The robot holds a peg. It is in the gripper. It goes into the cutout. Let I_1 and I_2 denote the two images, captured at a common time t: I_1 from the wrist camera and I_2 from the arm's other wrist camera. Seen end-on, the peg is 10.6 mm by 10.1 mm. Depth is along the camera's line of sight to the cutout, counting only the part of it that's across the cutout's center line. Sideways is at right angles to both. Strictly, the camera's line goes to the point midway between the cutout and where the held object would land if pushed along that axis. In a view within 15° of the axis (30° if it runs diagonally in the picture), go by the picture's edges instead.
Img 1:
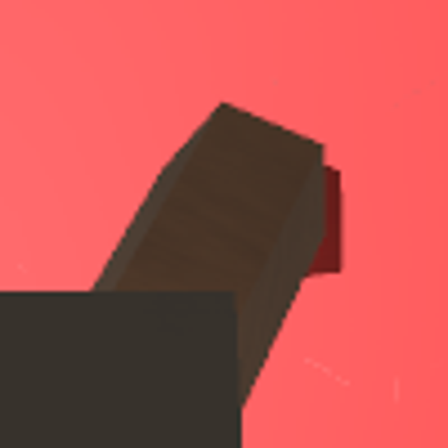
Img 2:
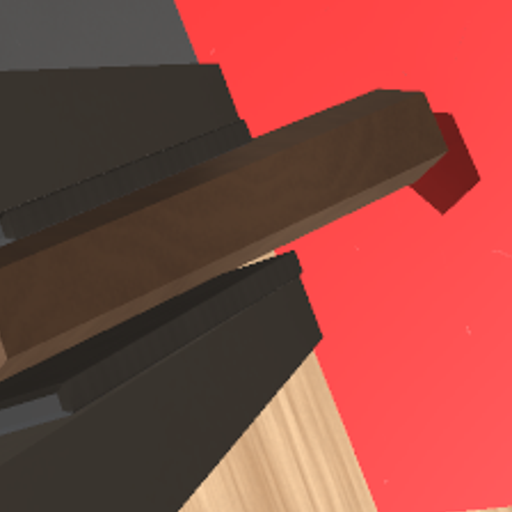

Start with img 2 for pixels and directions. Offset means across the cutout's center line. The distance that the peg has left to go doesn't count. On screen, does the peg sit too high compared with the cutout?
Yes
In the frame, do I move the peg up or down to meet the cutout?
down
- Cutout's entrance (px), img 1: (262, 212)
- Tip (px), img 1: (251, 180)
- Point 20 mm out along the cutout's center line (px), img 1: (165, 409)
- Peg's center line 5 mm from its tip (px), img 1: (227, 225)
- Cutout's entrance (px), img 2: (432, 158)
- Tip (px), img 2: (406, 131)
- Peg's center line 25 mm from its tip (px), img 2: (245, 202)
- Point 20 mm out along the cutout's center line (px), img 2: (312, 217)
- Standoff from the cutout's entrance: 2 mm
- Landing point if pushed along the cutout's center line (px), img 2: (419, 125)
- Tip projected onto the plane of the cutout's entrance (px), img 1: (261, 161)
